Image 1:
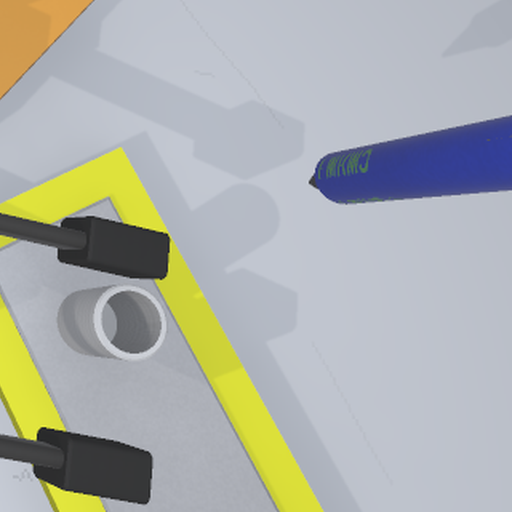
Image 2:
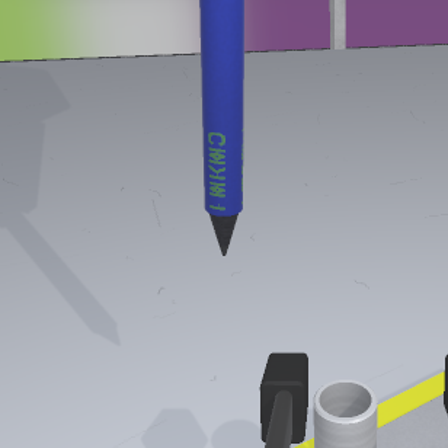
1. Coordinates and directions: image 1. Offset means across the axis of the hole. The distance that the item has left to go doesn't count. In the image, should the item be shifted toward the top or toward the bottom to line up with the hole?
Toward the bottom
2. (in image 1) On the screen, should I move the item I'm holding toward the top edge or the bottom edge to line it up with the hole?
bottom
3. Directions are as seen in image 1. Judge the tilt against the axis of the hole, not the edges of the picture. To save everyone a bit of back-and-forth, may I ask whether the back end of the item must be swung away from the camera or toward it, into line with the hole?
Away
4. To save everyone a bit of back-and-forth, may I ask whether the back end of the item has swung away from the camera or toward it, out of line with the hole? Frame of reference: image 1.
Toward
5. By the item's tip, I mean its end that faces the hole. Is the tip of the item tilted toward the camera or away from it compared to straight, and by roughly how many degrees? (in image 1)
Away from the camera, 4.0°
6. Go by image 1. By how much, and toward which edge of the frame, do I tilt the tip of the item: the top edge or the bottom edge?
3.8° toward the bottom edge
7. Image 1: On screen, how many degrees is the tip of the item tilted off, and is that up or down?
3.8°, up
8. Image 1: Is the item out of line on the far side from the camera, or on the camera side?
On the far side from the camera, 29.6 mm.
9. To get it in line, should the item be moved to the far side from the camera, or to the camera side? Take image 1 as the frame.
To the camera side, 29.6 mm.
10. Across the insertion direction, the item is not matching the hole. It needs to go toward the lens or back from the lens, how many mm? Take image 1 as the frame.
Toward the lens, 29.6 mm.
